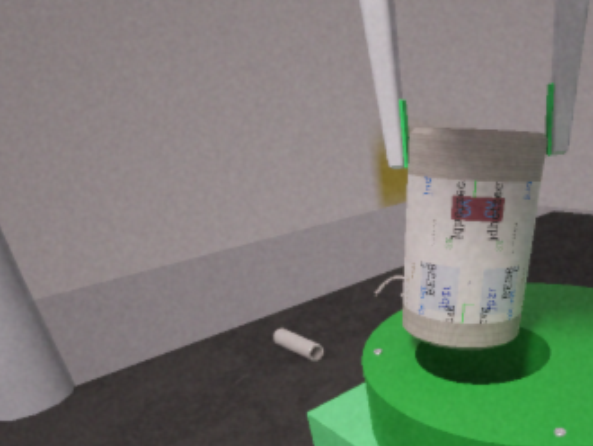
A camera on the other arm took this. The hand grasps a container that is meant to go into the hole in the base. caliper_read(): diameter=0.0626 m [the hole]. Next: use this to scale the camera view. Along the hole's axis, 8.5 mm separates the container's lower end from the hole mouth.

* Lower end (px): (459, 328)
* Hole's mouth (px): (481, 349)
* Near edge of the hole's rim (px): (483, 384)
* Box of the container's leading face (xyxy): [406, 311, 513, 349]
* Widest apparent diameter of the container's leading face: 107 px
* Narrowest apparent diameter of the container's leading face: 37 px
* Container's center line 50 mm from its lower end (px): (469, 219)
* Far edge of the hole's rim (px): (479, 322)
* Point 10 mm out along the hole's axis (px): (481, 330)
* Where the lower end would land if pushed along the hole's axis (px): (460, 344)
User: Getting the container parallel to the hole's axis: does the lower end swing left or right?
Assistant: Right
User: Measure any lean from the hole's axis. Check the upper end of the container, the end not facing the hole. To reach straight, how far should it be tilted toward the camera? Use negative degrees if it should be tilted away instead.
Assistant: 4.5°
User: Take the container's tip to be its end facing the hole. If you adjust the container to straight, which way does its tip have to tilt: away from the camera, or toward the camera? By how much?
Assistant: Away from the camera, 4.5 degrees
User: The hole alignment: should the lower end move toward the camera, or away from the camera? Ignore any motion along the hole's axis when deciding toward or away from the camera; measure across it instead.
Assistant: Toward
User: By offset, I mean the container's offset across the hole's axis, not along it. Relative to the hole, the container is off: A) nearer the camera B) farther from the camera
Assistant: B
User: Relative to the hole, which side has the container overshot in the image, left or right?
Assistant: Left
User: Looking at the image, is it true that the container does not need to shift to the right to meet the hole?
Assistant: No
